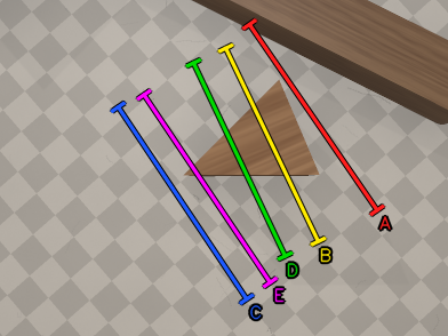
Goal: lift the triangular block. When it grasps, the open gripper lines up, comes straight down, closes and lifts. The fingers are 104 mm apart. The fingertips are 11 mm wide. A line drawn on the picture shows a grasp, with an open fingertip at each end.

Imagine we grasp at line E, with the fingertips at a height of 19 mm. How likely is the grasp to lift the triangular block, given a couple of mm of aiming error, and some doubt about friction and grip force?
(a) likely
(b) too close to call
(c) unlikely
a
